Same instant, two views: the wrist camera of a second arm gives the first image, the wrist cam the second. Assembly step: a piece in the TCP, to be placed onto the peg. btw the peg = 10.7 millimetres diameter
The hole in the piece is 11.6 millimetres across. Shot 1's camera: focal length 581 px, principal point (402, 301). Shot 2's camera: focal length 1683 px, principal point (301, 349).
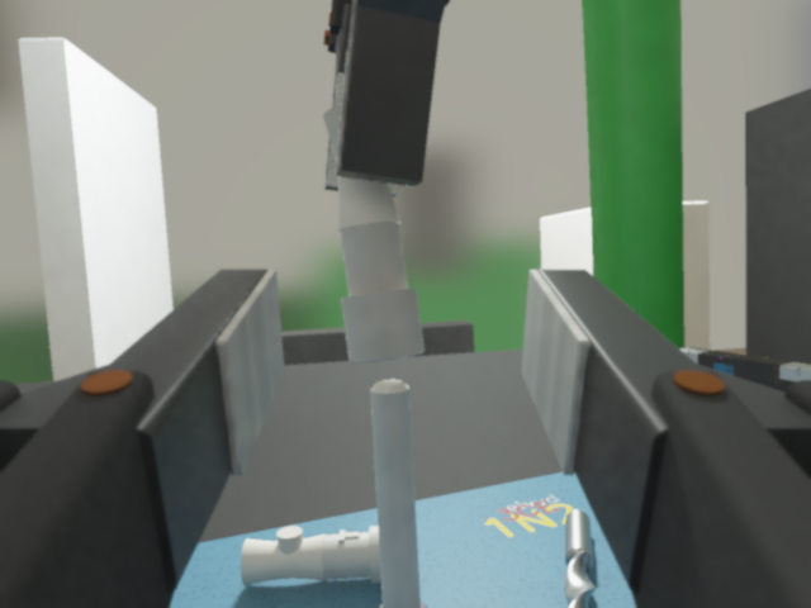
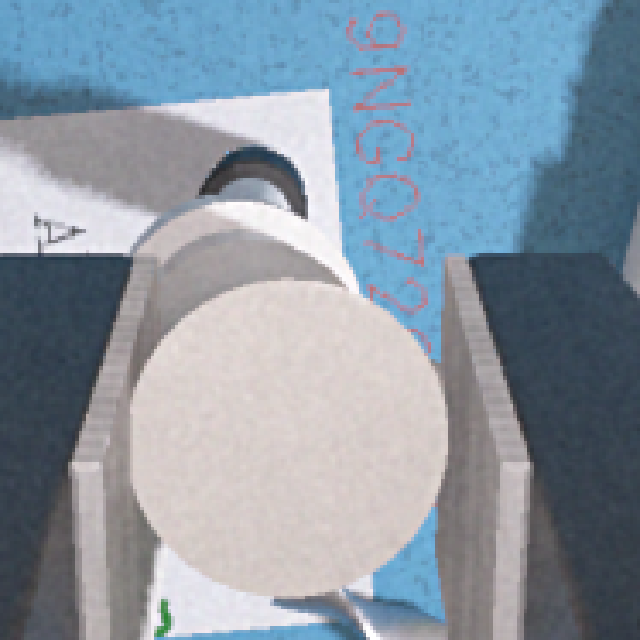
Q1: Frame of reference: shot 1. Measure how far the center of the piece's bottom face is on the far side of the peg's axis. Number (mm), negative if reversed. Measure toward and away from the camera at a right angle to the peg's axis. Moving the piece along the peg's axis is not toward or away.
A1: 0

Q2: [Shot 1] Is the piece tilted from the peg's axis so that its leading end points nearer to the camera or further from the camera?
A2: Nearer

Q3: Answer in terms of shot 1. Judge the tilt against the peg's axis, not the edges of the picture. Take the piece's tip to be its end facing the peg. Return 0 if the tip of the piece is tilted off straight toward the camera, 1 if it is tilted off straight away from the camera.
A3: 0

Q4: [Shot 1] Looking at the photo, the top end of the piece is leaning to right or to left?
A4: left
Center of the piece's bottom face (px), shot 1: (387, 356)
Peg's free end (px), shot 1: (389, 382)
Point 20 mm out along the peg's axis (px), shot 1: (385, 309)
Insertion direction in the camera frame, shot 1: [0.05, 1.00, 0.08]
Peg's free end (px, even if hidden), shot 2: (230, 296)
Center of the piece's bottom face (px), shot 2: (228, 306)
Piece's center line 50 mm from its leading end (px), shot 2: (266, 391)
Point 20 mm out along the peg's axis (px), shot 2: (220, 335)
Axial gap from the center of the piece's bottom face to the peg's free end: 7 mm
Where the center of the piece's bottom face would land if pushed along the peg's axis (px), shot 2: (231, 294)
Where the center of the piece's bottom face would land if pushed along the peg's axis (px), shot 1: (388, 382)
